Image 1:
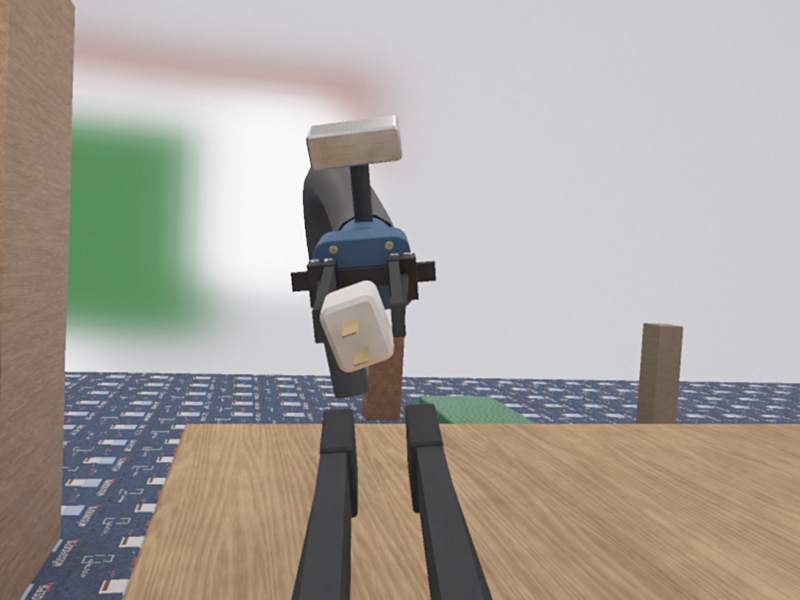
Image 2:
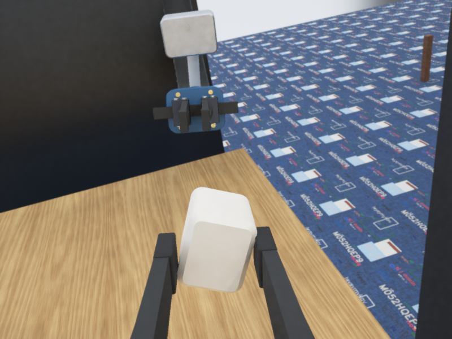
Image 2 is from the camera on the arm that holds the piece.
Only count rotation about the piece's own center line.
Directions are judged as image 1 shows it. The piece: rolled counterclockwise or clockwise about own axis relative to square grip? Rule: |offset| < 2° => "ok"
Counterclockwise
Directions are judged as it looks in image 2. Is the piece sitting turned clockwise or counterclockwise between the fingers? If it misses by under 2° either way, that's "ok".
Clockwise
